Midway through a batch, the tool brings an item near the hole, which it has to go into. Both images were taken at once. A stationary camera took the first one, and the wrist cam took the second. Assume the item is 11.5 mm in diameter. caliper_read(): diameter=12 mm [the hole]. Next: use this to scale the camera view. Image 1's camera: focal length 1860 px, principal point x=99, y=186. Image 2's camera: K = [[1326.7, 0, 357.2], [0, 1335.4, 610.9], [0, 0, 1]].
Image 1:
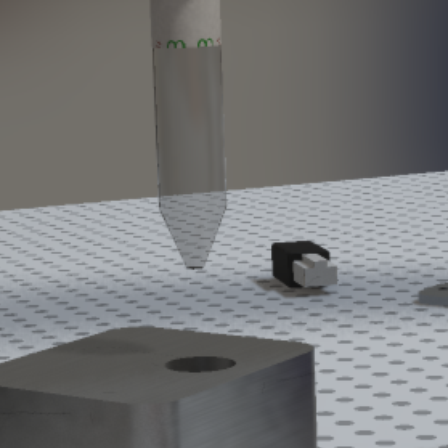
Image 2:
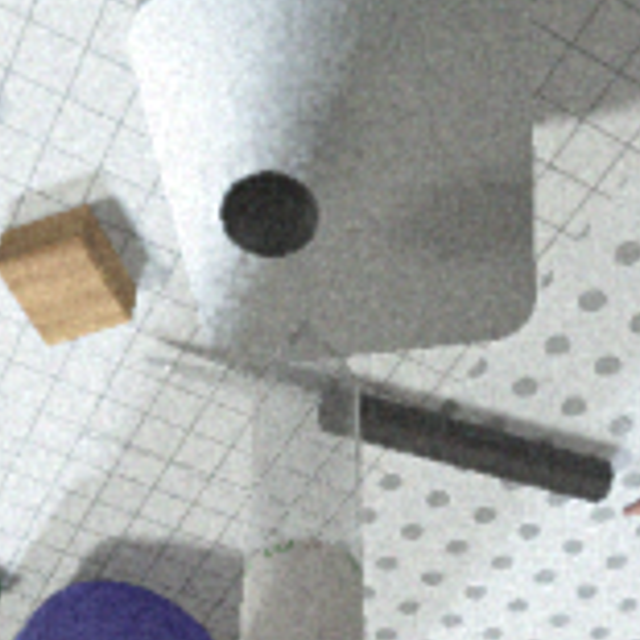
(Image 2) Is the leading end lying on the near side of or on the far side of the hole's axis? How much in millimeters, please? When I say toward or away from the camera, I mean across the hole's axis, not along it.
Far side, 4.7 mm

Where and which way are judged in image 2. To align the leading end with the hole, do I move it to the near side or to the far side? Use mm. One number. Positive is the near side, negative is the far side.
4.7

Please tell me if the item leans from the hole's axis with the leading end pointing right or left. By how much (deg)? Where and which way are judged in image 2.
0.0°

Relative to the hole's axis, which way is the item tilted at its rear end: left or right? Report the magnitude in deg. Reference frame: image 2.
0.0°

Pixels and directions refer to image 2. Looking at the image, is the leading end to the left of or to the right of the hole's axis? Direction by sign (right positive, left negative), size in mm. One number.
5.0

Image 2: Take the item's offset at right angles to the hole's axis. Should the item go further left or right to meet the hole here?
left
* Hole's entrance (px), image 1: x=199, y=364
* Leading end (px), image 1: x=195, y=267
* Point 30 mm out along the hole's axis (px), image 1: x=192, y=185
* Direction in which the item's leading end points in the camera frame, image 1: [0.05, 0.99, 0.12]
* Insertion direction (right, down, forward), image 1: [0.05, 0.99, 0.12]
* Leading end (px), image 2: x=308, y=330
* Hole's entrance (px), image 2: x=269, y=215
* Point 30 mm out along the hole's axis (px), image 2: x=261, y=383
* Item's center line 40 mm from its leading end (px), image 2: x=303, y=598
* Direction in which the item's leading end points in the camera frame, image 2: [-0.01, -0.77, 0.63]
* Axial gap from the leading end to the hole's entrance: 15.1 mm
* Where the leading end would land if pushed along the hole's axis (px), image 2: x=309, y=251
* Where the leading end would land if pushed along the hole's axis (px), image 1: x=198, y=355

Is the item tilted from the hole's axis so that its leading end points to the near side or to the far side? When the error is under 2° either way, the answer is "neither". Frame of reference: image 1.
neither
